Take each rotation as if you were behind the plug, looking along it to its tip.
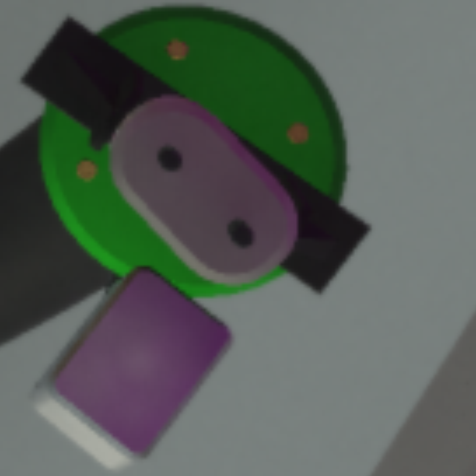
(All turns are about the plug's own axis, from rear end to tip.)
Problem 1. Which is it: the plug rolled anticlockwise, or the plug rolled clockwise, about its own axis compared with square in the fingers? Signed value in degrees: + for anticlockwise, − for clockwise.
12
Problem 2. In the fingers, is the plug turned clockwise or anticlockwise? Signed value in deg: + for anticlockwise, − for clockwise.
12
